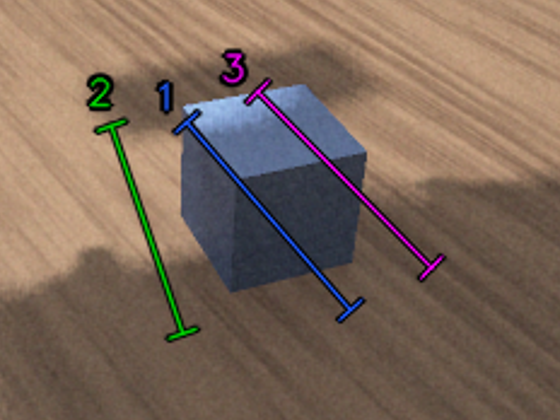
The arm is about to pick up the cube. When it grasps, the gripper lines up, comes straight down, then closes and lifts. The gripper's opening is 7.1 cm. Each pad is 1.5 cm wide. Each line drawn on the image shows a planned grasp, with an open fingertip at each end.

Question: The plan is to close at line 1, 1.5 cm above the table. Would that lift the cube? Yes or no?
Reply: Yes
